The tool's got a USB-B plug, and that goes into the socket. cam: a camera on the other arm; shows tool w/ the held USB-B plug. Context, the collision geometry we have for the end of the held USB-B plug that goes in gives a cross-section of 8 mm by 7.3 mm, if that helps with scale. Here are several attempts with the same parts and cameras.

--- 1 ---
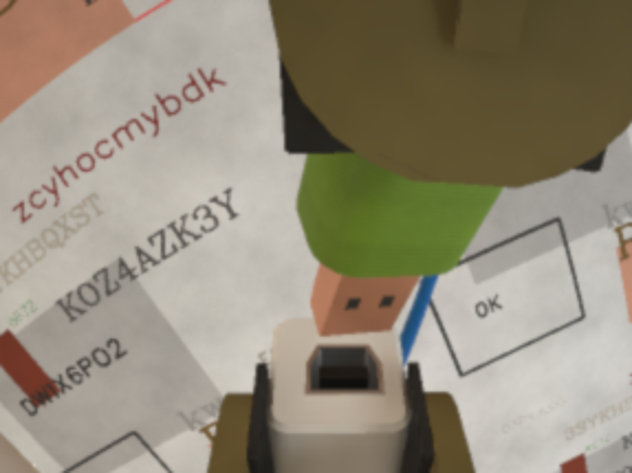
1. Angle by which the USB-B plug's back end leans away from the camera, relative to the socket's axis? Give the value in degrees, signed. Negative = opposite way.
-13.1

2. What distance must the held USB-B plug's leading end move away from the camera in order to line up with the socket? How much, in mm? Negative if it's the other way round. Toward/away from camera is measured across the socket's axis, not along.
4

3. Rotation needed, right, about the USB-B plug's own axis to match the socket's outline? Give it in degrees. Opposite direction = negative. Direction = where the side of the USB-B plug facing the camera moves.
-15.2

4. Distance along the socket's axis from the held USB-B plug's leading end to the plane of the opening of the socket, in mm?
13 mm

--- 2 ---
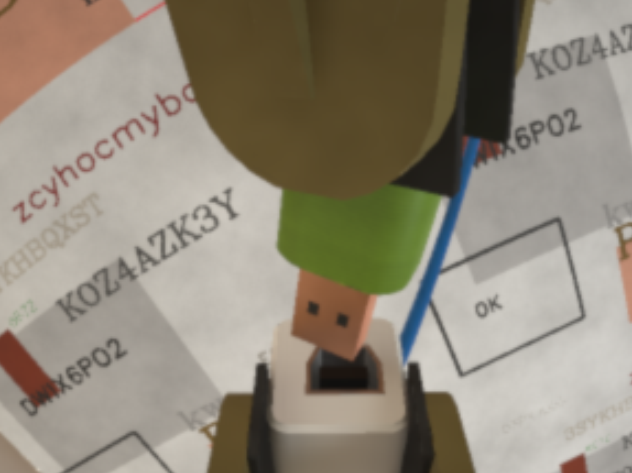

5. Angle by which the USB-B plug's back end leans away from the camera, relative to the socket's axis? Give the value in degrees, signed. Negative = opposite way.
-3.2

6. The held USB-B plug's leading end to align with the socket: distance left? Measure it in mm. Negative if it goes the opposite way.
-1

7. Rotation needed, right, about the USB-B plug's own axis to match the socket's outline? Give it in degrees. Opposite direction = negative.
24.2

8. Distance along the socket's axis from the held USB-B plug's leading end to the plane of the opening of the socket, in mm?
6 mm
